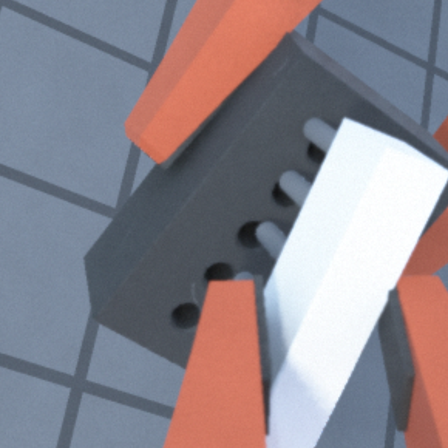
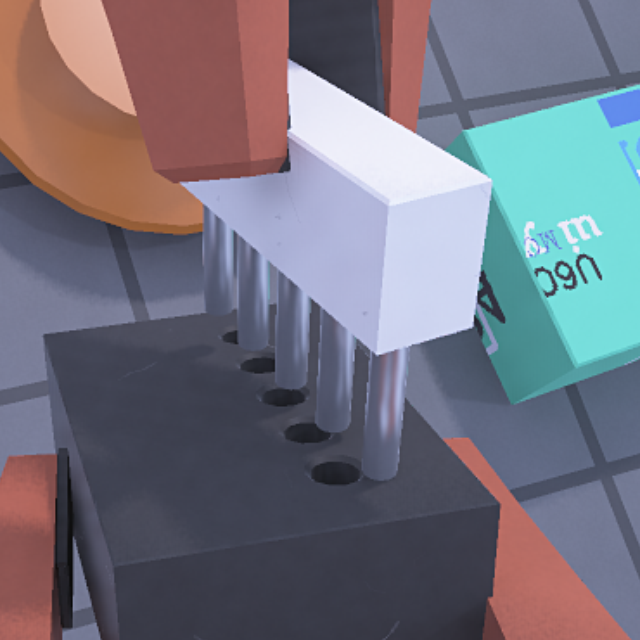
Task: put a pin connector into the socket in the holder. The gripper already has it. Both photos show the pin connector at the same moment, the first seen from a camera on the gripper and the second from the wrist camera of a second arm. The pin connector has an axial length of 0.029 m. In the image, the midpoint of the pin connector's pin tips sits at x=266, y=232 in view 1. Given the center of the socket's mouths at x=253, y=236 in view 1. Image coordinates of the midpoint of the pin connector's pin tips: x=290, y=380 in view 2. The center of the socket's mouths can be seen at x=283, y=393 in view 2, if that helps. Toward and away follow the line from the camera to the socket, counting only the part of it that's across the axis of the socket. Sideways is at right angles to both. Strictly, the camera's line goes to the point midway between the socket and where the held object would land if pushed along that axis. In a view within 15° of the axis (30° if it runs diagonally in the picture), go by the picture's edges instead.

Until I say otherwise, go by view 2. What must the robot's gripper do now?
Swing the pin connector's back end 8° away from the viewer, pivoting on its leading end. Roll it 12° clockwise, as seen from its back end. Move the pin connector 1 mm to the left and 2 mm away from the viewer. Then slide it straight in.

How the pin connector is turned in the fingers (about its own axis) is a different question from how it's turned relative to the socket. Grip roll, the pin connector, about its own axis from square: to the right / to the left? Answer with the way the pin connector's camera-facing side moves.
Left
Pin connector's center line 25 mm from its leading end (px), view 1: x=331, y=305
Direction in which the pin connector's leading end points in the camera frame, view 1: [-0.30, -0.36, 0.88]
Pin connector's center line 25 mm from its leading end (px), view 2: x=299, y=143
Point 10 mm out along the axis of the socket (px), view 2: x=282, y=302
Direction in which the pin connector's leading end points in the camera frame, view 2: [0.04, 0.82, 0.57]
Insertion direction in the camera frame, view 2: [0.06, 0.89, 0.45]
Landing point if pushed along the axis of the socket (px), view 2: x=290, y=403
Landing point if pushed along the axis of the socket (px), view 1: x=262, y=224

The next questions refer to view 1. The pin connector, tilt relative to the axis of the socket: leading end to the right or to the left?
Left

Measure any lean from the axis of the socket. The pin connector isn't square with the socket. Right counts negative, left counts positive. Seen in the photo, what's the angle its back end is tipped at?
-7°
